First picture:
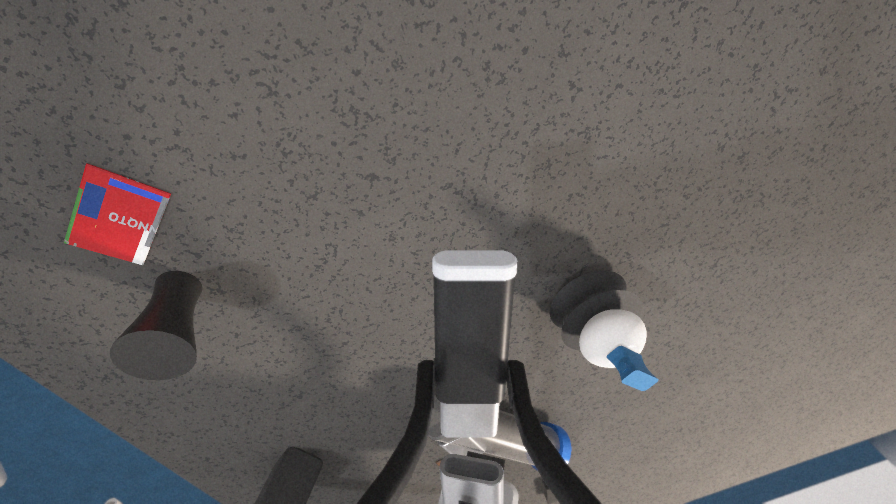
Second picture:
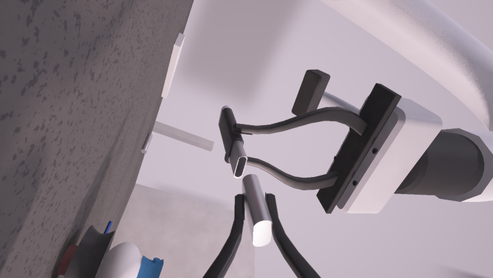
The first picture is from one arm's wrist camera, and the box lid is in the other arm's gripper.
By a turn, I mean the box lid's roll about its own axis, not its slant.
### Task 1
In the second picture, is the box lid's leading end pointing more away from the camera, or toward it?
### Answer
Away
